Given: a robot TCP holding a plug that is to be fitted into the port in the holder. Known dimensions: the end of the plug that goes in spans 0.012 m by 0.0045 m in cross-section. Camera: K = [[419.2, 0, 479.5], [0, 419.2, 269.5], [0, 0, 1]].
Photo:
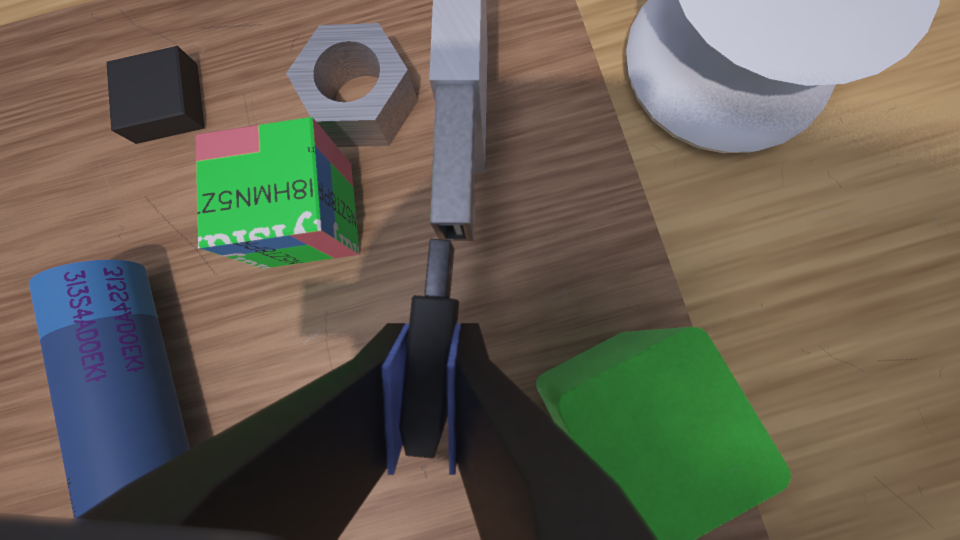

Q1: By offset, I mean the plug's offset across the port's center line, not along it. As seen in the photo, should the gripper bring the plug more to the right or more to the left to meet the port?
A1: It should bring it more to the right.

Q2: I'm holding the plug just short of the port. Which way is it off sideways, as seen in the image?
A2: Left.

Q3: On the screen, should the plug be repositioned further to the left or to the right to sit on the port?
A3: It should be repositioned further to the right.

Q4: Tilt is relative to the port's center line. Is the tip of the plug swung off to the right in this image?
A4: Yes.

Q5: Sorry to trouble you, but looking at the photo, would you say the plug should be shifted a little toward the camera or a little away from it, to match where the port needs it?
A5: toward

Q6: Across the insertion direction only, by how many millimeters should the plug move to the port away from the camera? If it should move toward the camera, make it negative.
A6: -1.4 mm

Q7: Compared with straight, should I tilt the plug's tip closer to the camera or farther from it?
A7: Farther from the camera.

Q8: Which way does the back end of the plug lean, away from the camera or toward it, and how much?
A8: Away from the camera, 5 degrees.
